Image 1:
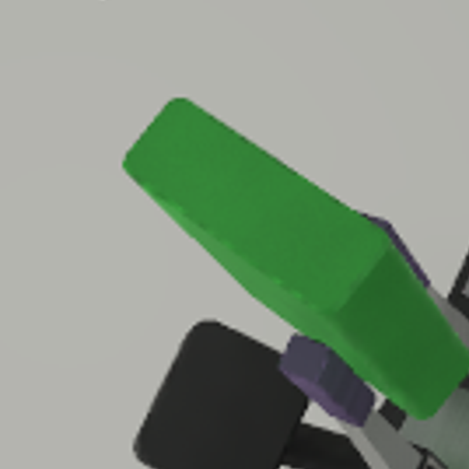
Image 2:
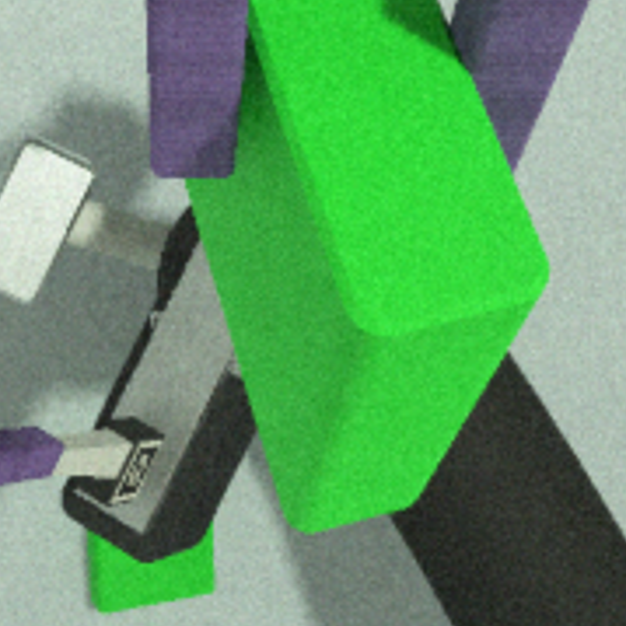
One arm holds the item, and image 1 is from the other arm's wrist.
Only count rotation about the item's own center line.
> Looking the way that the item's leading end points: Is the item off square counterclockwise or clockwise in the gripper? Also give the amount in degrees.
counterclockwise, 15°
